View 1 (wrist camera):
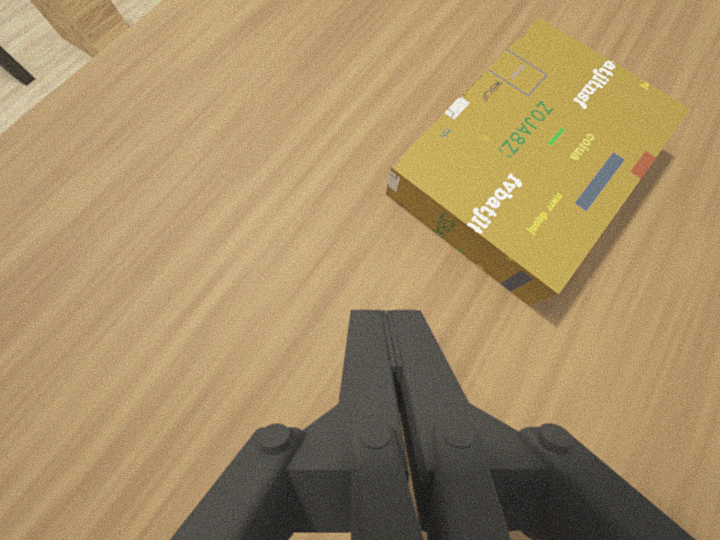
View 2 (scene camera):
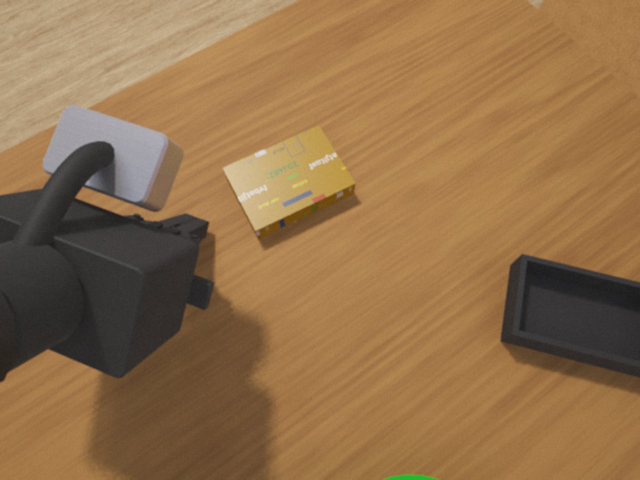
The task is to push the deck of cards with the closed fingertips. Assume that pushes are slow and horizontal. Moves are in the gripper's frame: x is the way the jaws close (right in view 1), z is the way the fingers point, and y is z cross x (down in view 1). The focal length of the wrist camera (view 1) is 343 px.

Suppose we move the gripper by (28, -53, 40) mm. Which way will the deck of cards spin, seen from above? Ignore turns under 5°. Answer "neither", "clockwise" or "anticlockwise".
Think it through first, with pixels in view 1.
The push goes from (385, 330) to (459, 140).
In view 1, it goes mostly up.
The center of mass is at (533, 152).
The push's line passes left of the center of mass.
Pushing up, left of the center of mass, turns it clockwise.
Answer: clockwise

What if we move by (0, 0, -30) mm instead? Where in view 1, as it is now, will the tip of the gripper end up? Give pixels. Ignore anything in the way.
(397, 401)

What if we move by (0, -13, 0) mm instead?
(386, 289)
